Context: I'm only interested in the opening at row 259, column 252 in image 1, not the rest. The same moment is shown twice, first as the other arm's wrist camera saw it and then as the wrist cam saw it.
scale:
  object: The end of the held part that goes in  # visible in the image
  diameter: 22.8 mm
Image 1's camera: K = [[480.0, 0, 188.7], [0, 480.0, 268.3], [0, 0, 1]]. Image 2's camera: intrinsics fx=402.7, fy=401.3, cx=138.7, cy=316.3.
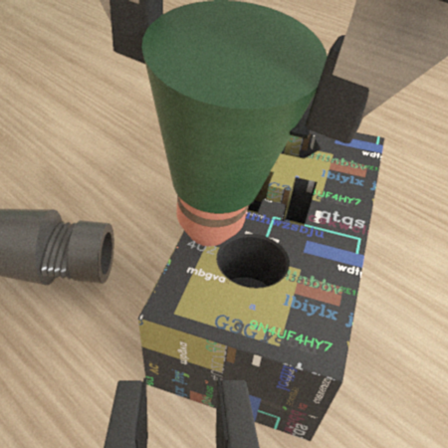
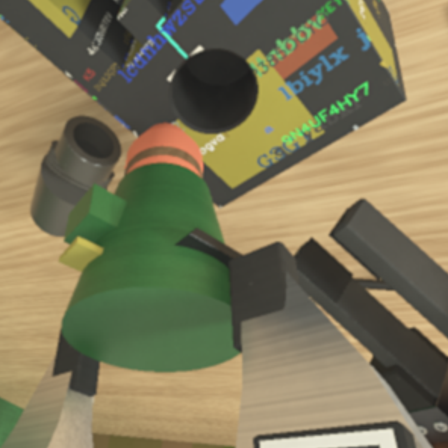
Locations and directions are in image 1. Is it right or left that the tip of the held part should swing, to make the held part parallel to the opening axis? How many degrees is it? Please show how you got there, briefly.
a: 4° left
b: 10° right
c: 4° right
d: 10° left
Tip at (208,230)
50 mm back along its center line: (226,111)
If it were straight, that would be at (215,98)
The difference has a component of 12.4 px right
At about 3.78 px/mm, that's 12.4 / 3.78 = 3.3 mm
Its tail end leans asin(3.3 / 50) = 4° that way, so its tip points left
So: c
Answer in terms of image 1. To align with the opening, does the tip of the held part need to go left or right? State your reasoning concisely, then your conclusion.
Tip at (208,230), opening at (252,259)
Gap along the axis ≈ 7.2 mm
Pushed straight in, it lands at (207,244)
Its miss has a component of 46.9 px left
Scale that way ≈ 2.83 px/mm
Offset = 46.9 / 2.83 = 16.6 mm
So: right
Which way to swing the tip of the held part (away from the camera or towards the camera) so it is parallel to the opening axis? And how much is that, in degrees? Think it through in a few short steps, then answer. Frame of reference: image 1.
If it were straight, the held part would be seen about 45° from end-on
It's seen about 39° from end-on
Its tail end leans 45 - 39 = 6° towards the camera, so its tip points away from the camera
So: 6° towards
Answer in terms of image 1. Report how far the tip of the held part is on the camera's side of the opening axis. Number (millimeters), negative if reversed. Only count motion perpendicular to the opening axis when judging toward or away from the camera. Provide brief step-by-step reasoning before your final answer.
Image 1: tip at (208,230), opening at (252,259)
Image 2: tip at (165,143), opening at (212,95)
Let g be the gap along the axis, d the offset away from image 1's camera, and s the offset to the right in image 1
s ≈ -16.6 mm
In image 1 it looks 7.5 mm out along the axis: 0.67 g + 0.74 d + 0.05 s = 7.5
In image 2 it looks 14.3 mm out along the axis: 0.54 g - 0.39 d - 0.75 s = 14.3
Solving: g = 7.0 mm, d = 4.9 mm
So: -4.9
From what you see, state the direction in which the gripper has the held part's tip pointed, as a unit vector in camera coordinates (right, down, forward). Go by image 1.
[-0.06, 0.56, 0.83]
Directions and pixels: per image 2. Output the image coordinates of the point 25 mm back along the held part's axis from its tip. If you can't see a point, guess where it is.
(162,202)
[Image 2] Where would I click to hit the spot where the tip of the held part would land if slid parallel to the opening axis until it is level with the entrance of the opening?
(168,128)
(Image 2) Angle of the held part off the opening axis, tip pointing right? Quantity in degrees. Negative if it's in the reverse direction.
-7
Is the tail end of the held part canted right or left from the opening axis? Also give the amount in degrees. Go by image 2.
7° right
